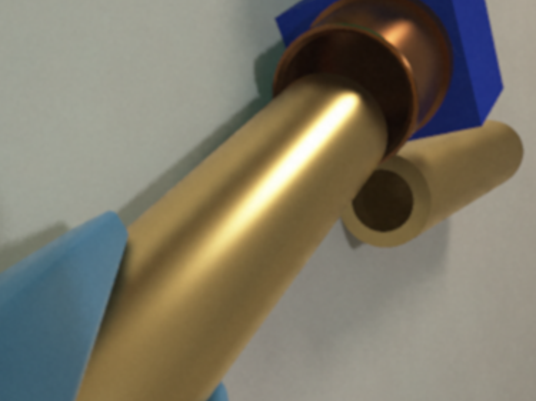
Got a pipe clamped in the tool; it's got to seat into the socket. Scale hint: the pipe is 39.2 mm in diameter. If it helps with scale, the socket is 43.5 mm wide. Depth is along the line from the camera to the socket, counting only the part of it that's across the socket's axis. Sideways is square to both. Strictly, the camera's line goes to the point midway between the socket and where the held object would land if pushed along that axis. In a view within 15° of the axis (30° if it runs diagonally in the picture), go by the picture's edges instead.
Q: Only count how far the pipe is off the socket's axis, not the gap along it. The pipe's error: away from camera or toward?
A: Away from the camera.

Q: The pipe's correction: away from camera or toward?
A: Toward the camera.
